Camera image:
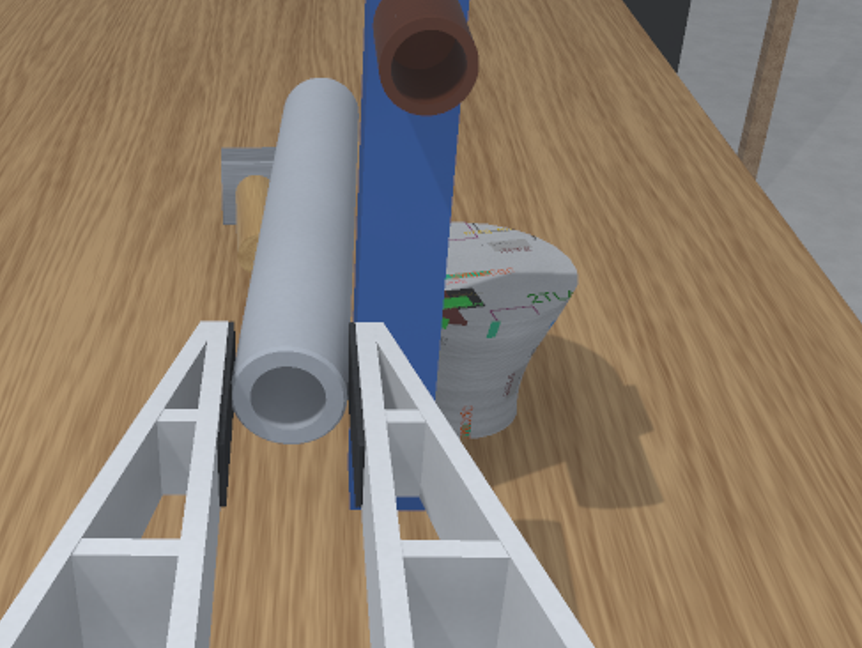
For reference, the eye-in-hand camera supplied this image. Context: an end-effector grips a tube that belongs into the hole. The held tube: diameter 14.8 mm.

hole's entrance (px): (429, 67)
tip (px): (321, 114)
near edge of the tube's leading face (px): (315, 78)
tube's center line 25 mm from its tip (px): (315, 164)
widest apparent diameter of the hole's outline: 78 px
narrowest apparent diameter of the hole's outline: 73 px
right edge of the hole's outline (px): (467, 61)
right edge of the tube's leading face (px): (358, 109)
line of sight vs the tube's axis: 20°
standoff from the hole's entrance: 7.0 mm
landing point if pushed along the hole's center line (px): (320, 102)
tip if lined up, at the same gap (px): (432, 79)
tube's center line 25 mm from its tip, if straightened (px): (322, 164)
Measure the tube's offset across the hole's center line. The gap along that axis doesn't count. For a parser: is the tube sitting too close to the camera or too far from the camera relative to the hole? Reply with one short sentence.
It is too far from the camera.
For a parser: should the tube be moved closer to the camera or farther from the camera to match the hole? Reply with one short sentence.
It should be moved closer to the camera.
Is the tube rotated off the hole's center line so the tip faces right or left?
right
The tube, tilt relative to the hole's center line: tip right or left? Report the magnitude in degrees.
3° right
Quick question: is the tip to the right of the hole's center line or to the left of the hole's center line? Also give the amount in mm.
22.1 mm left
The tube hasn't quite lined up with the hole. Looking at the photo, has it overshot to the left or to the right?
It has overshot to the left.
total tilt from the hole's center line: 3°
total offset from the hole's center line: 22.4 mm
